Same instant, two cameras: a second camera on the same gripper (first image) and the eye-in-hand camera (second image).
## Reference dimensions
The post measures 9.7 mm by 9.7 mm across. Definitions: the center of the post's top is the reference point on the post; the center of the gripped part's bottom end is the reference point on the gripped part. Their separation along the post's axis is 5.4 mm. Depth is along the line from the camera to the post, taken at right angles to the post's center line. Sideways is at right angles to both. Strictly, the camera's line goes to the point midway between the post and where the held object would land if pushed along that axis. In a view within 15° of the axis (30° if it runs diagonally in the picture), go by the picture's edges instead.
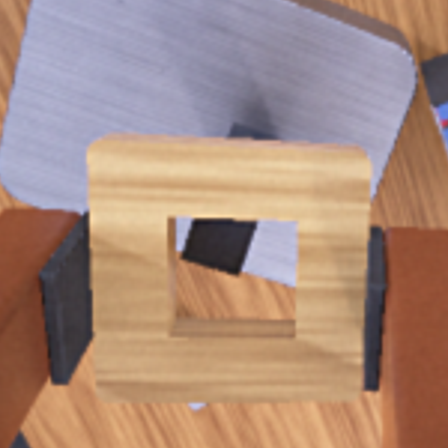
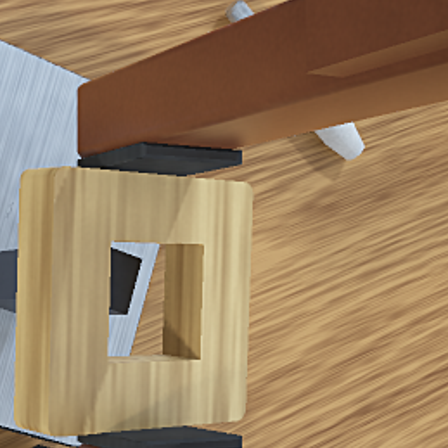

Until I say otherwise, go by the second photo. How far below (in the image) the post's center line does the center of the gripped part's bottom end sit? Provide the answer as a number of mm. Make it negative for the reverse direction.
3
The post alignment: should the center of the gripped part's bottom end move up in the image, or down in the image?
up
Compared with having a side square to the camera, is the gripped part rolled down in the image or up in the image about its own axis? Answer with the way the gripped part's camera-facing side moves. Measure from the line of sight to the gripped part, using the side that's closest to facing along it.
down
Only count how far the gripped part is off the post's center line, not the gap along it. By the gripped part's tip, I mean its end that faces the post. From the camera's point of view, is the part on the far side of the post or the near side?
The near side
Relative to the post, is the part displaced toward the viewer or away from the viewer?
Toward the viewer
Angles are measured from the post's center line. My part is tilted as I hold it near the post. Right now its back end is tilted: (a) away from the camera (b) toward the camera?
a
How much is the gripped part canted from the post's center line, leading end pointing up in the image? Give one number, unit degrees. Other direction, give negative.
3.5
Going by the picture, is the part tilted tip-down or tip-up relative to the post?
tip-up
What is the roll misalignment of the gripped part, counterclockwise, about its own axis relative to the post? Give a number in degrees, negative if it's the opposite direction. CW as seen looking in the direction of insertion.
17.0
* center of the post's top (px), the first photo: (218, 242)
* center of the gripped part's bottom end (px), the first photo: (237, 263)
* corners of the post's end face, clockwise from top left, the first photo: (196, 206), (257, 226), (239, 277), (179, 259)
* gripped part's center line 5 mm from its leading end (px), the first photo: (234, 271)
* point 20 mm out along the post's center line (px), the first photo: (198, 300)
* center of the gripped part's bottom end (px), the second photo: (119, 299)
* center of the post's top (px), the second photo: (109, 277)
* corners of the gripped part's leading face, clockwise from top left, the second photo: (18, 167), (214, 184), (207, 413), (12, 429)
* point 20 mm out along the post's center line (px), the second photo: (171, 274)
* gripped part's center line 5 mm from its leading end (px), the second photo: (139, 300)
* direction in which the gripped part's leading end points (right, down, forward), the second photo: [-0.63, -0.05, 0.78]
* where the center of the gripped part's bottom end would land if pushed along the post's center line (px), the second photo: (104, 299)
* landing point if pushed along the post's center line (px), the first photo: (241, 249)
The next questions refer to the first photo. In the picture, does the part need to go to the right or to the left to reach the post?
It needs to go to the left.
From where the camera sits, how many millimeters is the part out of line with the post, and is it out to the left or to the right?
4 mm, to the right
